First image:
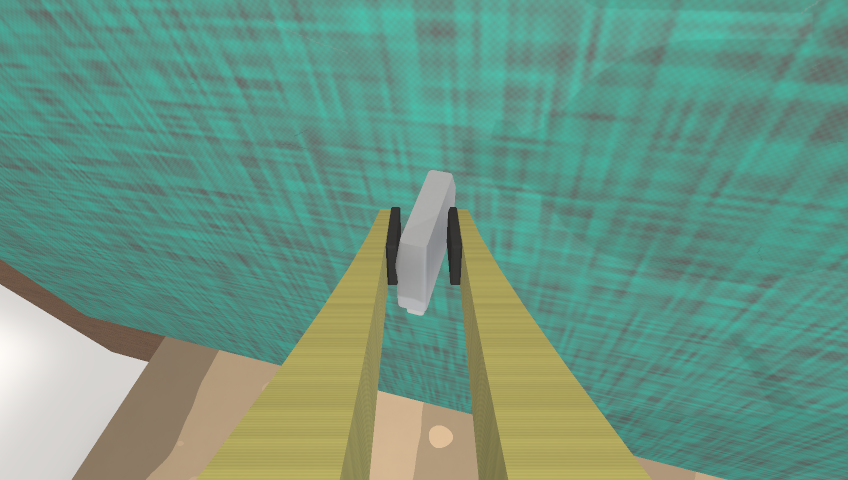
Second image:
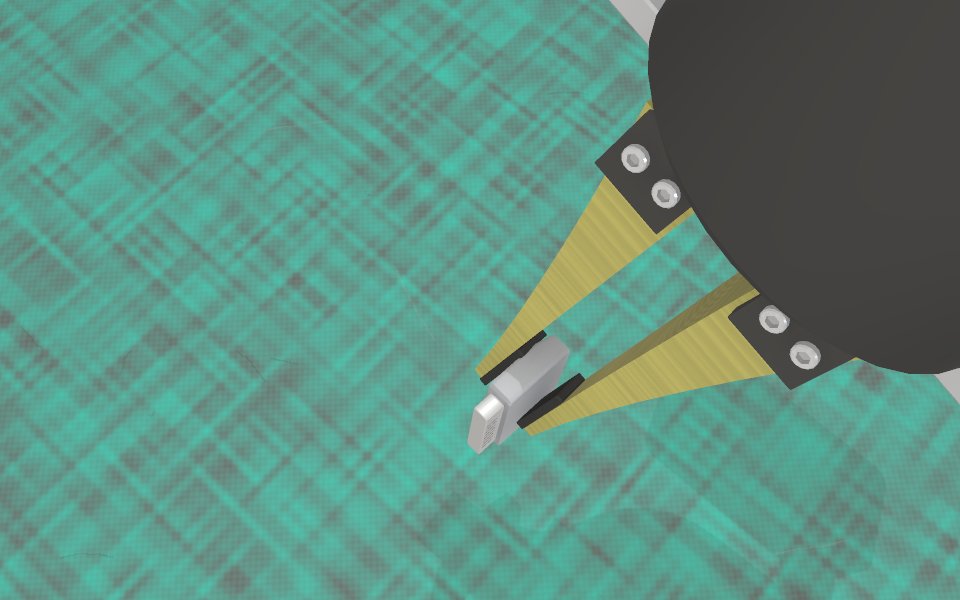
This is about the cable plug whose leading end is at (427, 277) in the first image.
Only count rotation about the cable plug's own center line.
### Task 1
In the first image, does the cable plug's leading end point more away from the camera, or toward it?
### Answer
Away
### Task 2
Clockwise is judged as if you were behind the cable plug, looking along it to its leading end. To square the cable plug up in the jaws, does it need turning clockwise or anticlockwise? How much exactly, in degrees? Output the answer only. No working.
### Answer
Anticlockwise, 16°
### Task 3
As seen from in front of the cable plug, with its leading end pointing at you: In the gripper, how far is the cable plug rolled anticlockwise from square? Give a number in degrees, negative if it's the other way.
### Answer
16
